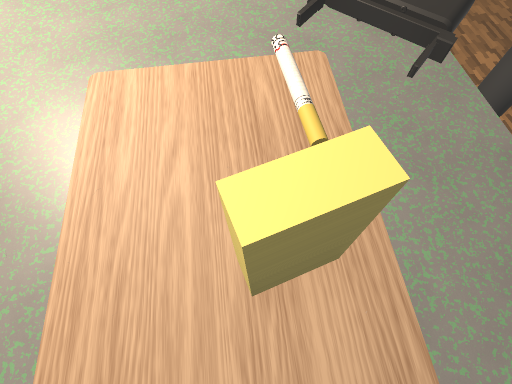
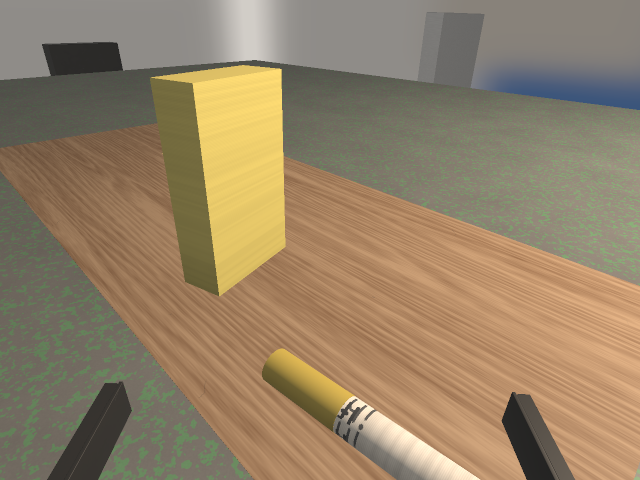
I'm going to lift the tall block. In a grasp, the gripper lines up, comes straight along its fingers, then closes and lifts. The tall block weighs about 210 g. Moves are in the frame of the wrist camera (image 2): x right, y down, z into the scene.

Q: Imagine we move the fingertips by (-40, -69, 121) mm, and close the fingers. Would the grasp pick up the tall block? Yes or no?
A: Yes
